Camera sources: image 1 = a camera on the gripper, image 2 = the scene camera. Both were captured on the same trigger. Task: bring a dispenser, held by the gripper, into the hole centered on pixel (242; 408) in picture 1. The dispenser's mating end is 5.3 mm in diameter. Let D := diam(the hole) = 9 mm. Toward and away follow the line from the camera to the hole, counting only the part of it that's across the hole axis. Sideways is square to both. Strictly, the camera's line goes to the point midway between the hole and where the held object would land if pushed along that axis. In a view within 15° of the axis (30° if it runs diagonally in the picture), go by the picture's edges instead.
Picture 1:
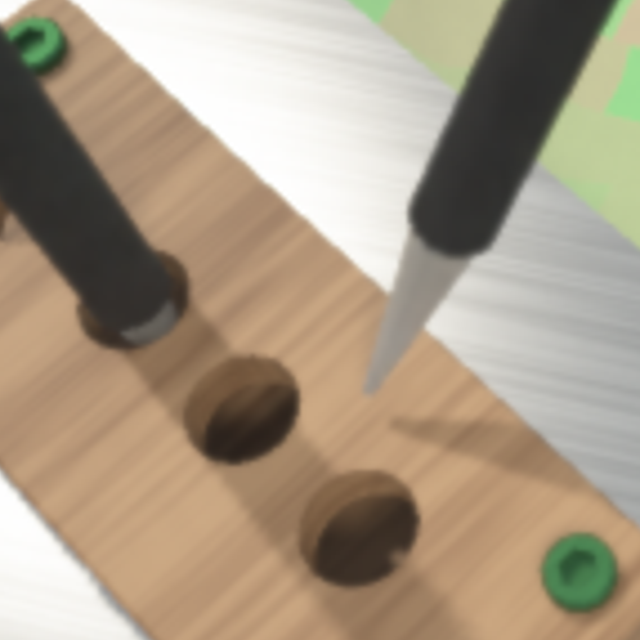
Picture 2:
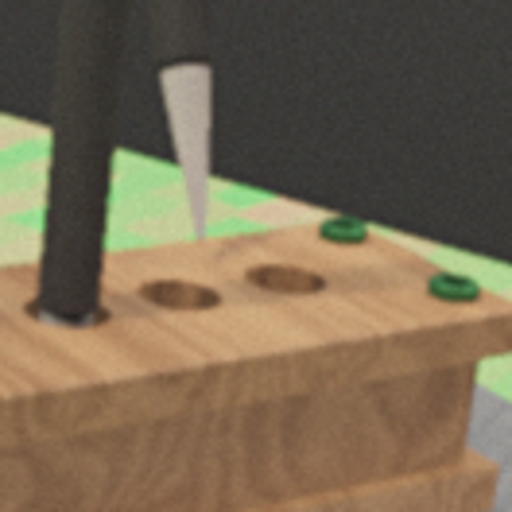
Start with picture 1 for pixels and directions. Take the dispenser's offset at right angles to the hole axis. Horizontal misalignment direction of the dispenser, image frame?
right

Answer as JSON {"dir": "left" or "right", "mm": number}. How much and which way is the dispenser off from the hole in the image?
{"dir": "right", "mm": 8.5}

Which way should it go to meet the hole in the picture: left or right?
Left

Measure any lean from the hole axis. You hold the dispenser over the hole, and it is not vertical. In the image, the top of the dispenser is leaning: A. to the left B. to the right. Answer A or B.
B
